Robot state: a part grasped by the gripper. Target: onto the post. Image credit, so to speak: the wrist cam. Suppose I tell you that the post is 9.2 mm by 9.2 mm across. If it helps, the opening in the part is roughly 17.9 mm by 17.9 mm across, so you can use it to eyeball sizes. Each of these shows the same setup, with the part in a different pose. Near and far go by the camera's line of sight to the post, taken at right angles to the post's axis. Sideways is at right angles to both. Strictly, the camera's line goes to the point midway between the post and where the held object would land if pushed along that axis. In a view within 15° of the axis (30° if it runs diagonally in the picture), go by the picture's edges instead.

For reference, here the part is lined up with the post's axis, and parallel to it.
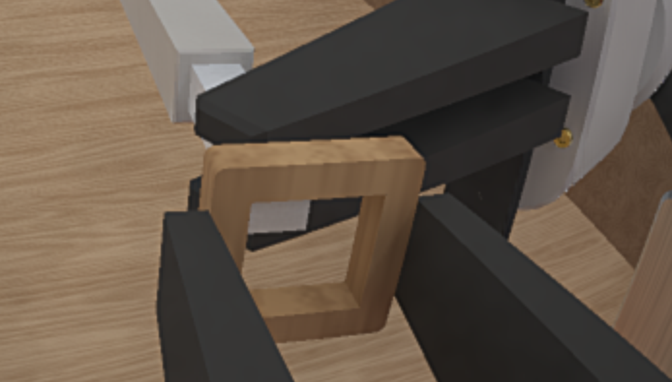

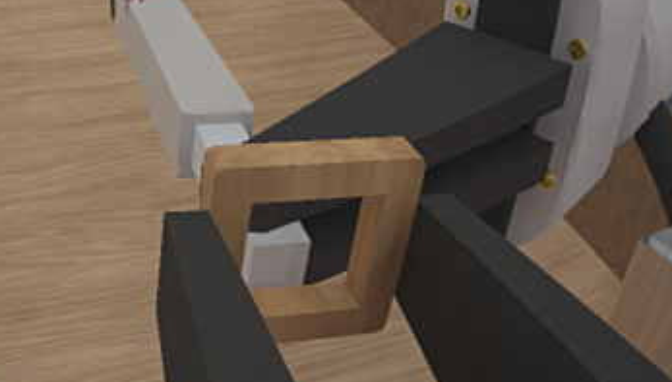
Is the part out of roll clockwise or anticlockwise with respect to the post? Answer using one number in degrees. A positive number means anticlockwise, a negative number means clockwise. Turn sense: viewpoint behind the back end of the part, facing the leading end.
0
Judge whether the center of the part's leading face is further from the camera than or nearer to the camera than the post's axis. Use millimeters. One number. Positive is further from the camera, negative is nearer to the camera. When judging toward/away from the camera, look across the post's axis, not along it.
-14
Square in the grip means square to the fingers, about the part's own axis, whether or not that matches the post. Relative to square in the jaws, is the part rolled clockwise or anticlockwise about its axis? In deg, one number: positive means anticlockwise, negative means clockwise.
0
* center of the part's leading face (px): (295, 233)

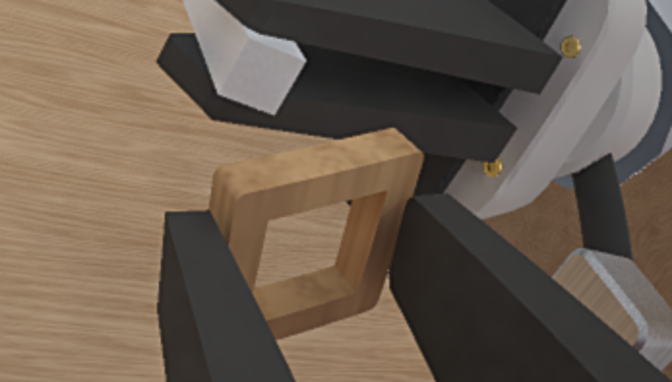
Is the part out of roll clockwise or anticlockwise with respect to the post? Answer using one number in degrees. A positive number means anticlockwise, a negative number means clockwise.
22
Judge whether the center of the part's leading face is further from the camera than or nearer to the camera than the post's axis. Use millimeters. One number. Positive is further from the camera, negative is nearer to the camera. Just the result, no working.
15
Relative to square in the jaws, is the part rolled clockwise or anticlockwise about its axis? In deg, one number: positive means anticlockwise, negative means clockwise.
0
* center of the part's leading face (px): (293, 231)

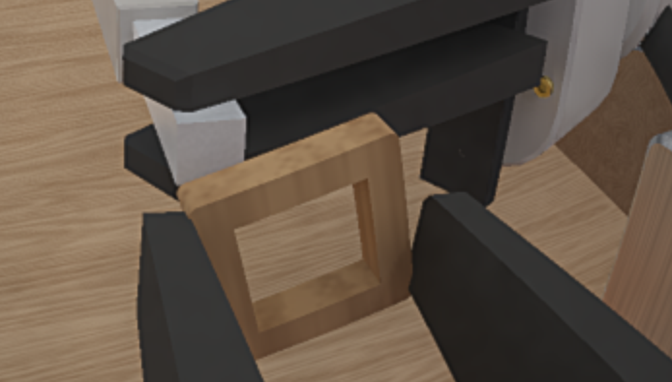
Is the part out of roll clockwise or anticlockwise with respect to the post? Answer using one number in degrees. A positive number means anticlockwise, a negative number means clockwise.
16
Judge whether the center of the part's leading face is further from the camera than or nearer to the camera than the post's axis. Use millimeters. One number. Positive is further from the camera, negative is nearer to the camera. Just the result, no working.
13
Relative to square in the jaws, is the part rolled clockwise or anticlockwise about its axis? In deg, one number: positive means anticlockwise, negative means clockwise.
18
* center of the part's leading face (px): (296, 233)

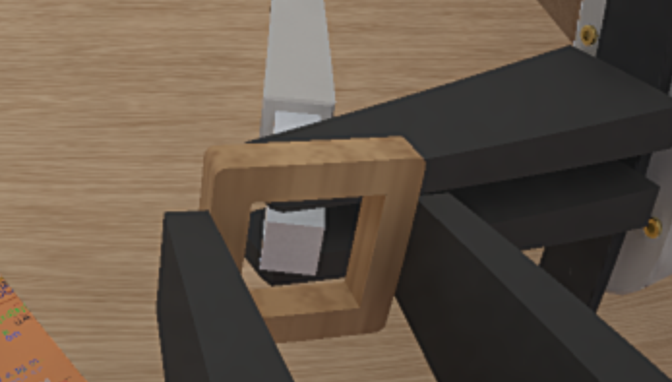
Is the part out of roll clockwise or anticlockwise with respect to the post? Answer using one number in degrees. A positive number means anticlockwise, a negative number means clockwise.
-1
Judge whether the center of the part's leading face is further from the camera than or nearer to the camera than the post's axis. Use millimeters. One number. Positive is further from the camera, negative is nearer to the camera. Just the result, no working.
-14
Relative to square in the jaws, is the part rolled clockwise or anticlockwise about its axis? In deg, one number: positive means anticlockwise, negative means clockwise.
0
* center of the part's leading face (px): (295, 233)

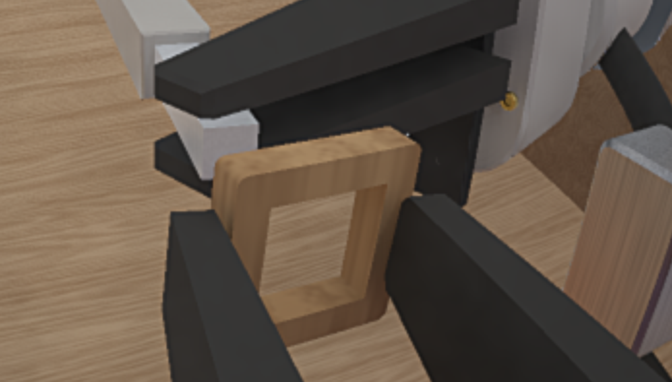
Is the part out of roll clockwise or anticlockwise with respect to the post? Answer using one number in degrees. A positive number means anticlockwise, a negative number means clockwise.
-2
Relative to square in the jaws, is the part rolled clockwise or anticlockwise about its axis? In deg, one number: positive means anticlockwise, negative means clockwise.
0
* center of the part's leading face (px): (297, 234)

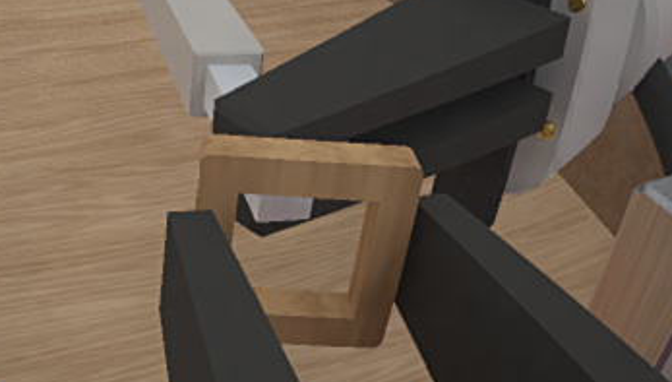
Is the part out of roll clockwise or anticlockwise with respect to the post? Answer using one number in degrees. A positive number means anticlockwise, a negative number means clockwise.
0
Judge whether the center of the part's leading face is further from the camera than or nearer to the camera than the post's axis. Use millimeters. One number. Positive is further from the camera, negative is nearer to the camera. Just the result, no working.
-10
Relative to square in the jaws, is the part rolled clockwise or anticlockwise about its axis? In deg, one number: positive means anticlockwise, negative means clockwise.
0
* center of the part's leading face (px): (295, 234)

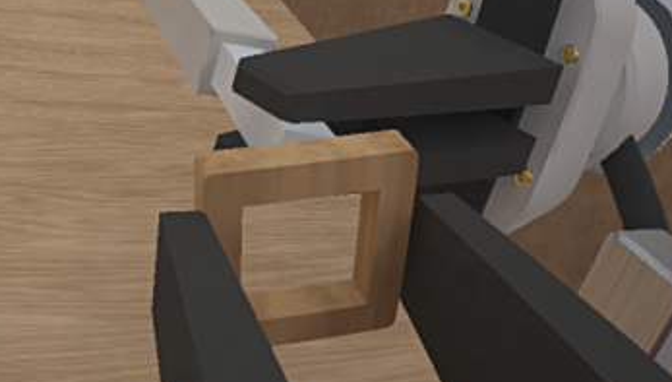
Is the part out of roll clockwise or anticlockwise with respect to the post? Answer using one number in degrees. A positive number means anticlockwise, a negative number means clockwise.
16
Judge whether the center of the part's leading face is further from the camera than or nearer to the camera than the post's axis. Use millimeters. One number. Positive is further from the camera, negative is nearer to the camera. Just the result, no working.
-7
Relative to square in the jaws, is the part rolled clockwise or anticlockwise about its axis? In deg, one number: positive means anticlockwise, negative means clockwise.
5
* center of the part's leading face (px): (296, 233)
